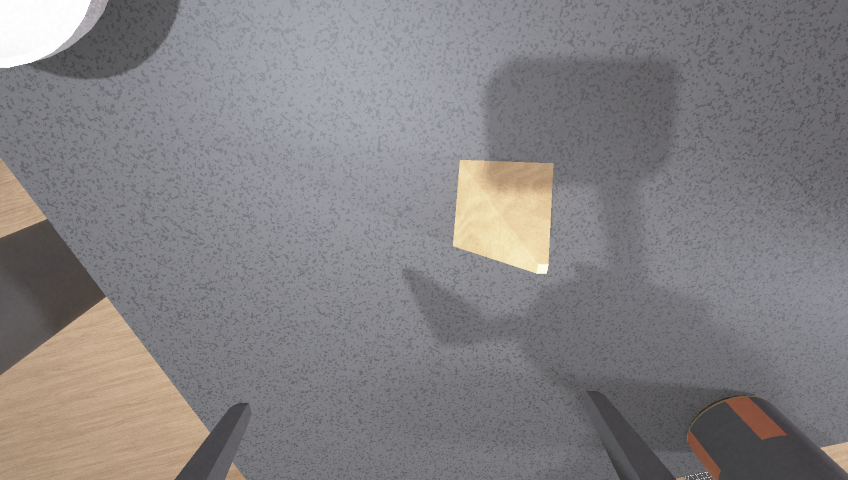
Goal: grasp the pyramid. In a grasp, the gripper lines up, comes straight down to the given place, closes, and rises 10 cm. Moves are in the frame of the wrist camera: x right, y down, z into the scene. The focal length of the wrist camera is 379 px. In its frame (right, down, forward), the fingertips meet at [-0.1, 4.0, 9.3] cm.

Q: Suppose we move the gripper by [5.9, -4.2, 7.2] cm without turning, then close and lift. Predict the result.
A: It's held firmly, and lifts cleanly.

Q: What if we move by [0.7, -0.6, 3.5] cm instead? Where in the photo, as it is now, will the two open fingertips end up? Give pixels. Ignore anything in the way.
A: [320, 345] and [563, 337]

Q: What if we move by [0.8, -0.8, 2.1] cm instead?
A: [309, 351] and [581, 342]

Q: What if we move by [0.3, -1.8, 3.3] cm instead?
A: [305, 308] and [552, 301]

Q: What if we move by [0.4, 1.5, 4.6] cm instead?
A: [318, 394] and [542, 386]
